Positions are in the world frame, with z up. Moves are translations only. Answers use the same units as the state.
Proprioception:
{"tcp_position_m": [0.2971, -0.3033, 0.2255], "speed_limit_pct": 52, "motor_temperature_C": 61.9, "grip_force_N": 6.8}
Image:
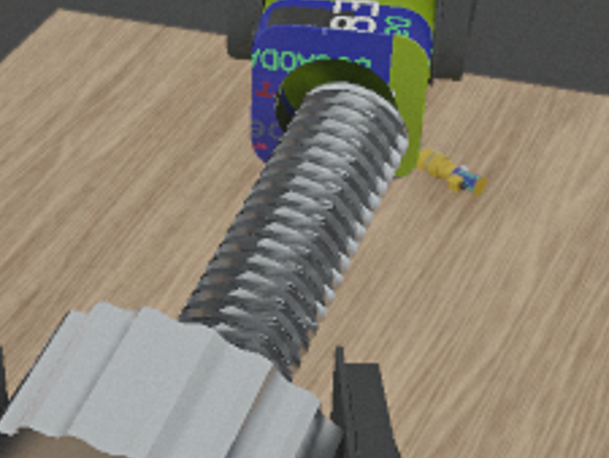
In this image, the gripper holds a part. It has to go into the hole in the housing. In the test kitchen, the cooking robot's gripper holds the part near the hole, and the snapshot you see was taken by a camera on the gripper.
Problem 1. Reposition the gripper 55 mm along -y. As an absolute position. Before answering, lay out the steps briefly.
Now at [0.2971, -0.3033, 0.2255]
Move by [0.0000, -0.0550, 0.0000]
x: 0.2971 + 0.0000 = 0.2971
y: -0.3033 - 0.0550 = -0.3583
z: 0.2255 + 0.0000 = 0.2255
So: [0.2971, -0.3583, 0.2255]
